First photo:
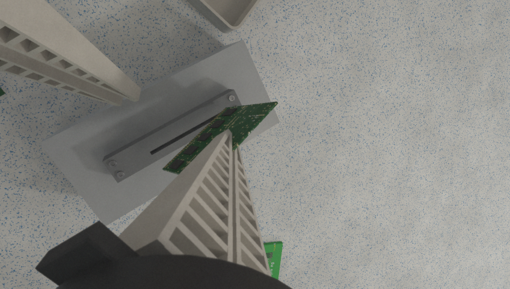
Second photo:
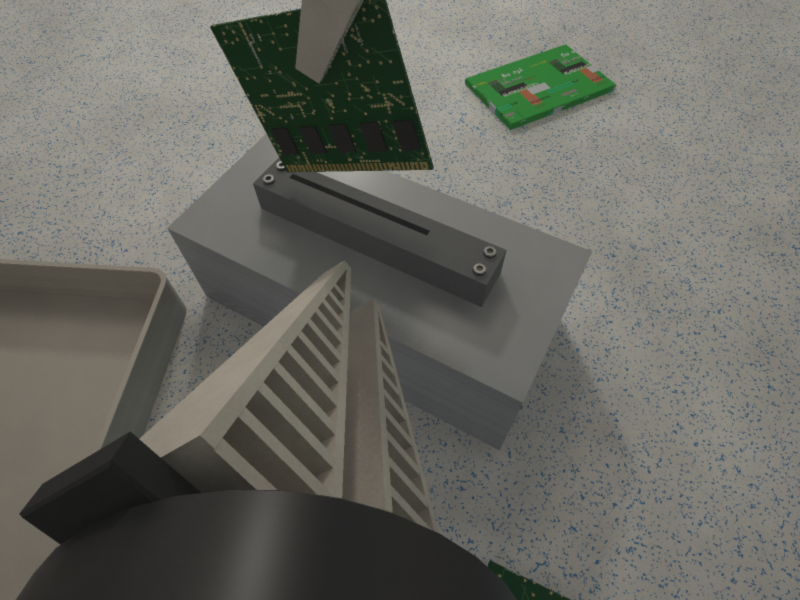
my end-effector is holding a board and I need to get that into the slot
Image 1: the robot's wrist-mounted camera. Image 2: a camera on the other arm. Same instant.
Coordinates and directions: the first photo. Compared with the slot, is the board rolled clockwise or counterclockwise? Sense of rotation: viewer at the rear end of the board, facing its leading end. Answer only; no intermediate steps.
Counterclockwise

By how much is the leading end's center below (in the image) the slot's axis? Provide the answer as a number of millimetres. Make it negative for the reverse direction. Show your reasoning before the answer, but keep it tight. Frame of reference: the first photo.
Leading end at (196, 137), slot at (190, 131)
Gap along the axis ≈ 17.4 mm
Pushed straight in, it lands at (192, 133)
Its miss has a component of 2.2 px down in the image
Scale that way ≈ 1.21 px/mm
Offset = 2.2 / 1.21 = 1.8 mm
=> 1.8

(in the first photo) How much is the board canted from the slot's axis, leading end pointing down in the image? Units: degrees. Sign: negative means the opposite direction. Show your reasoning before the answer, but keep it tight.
Leading end at (196, 137)
50 mm back along its center line: (231, 138)
If it were straight, that would be at (211, 151)
The difference has a component of 11.2 px up in the image
At about 1.57 px/mm, that's 11.2 / 1.57 = 7.1 mm
Its rear end leans asin(7.1 / 50) = 8° that way, so its leading end points down in the image
=> 8

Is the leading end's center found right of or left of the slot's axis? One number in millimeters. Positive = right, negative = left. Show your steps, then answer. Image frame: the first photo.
Leading end at (196, 137), slot at (190, 131)
Gap along the axis ≈ 17.4 mm
Pushed straight in, it lands at (192, 133)
Its miss has a component of 1.5 px right
Scale that way ≈ 1.24 px/mm
Offset = 1.5 / 1.24 = 1.2 mm
=> 1.2
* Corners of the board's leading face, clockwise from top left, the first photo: (163, 167), (224, 108), (225, 110), (164, 169)
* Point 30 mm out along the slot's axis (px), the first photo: (197, 137)
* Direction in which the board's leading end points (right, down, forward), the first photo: [-0.60, -0.03, 0.80]
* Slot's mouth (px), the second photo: (356, 203)
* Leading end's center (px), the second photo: (355, 170)
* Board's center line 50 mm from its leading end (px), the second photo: (306, 53)
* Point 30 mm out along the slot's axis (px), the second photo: (350, 149)
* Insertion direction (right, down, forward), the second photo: [0.01, 0.55, 0.84]
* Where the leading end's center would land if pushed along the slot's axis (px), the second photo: (358, 199)
